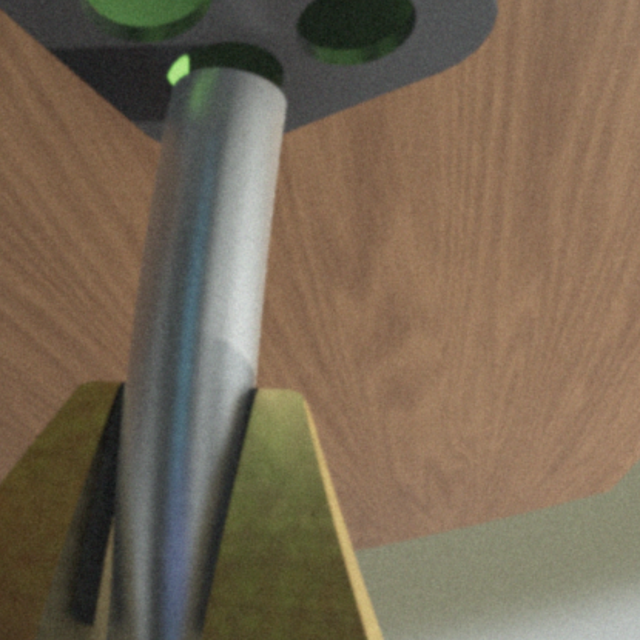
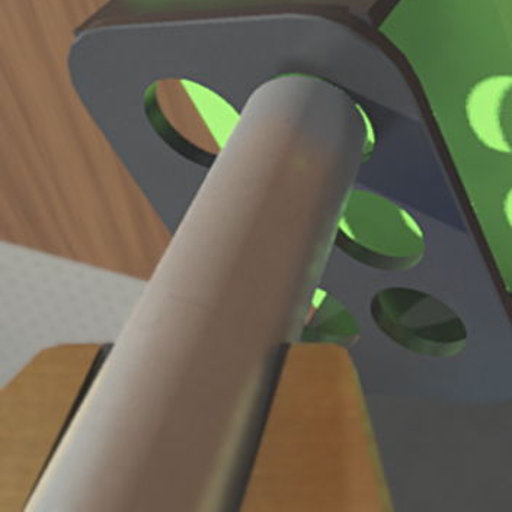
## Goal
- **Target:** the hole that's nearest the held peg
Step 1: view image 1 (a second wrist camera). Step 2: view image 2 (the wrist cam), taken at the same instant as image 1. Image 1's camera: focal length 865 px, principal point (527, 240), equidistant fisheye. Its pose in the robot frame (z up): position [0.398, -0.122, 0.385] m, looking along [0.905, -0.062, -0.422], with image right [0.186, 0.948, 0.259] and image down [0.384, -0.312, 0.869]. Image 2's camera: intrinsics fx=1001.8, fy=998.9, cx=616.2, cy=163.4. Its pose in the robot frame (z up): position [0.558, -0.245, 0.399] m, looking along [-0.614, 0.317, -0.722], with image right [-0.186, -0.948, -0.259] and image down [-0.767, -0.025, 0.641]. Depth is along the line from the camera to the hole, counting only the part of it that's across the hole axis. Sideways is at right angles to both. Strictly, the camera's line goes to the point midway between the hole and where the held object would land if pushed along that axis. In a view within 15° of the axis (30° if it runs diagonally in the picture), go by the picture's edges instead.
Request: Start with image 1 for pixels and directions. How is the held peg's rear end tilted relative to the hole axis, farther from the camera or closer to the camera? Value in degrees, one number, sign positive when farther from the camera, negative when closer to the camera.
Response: 9

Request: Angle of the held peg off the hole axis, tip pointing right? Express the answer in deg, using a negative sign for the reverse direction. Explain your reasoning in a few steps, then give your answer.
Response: Tip at (228, 98)
50 mm back along its center line: (184, 460)
If it were straight, that would be at (274, 446)
The difference has a component of 94.9 px left
At about 8.27 px/mm, that's 94.9 / 8.27 = 11.5 mm
Its rear end leans asin(11.5 / 50) = 13° that way, so its tip points right
Final answer: 13

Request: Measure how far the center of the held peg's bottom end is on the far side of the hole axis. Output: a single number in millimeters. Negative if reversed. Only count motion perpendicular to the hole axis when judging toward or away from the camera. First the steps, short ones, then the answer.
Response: Image 1: tip at (228, 98), hole at (225, 81)
Image 2: tip at (306, 128), hole at (316, 123)
Let g be the gap along the axis, d the offset away from image 1's camera, and s the offset to the right in image 1
s ≈ 0.2 mm
In image 1 it looks 2.5 mm out along the axis: 0.77 g + 0.63 d = 2.5
In image 2 it looks 1.3 mm out along the axis: 0.77 g - 0.59 d + 0.26 s = 1.3
Solving: g = 2.4 mm, d = 1.0 mm
Final answer: 1.0
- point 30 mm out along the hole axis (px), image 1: (245, 270)
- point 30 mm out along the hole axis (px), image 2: (193, 282)
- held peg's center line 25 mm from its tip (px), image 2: (252, 251)
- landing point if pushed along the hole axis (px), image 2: (315, 117)
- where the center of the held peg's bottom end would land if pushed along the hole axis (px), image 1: (227, 85)
